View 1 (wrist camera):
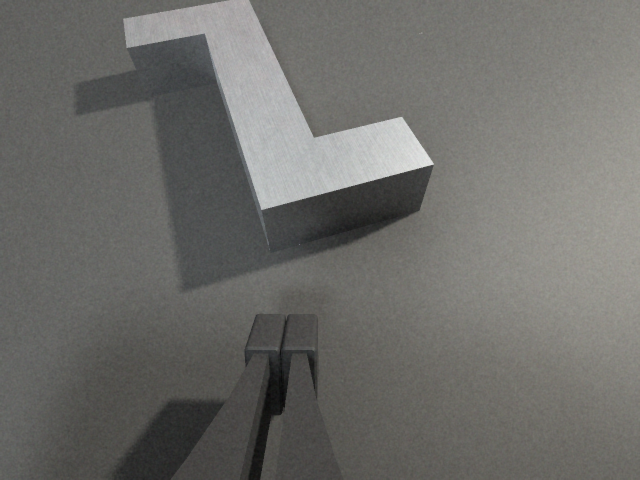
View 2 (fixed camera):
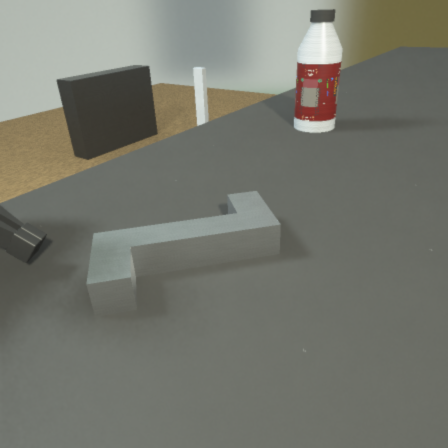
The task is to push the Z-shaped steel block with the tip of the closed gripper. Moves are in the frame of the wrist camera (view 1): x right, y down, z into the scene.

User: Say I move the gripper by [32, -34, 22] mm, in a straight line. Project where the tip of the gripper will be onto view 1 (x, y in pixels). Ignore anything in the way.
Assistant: [394, 219]

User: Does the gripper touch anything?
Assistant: No

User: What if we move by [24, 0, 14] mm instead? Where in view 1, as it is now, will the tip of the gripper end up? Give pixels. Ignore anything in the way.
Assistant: [372, 332]

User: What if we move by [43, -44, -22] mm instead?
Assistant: [486, 163]

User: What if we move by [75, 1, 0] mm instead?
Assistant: [573, 350]

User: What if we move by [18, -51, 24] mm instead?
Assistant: [348, 165]

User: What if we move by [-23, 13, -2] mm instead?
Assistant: [198, 396]
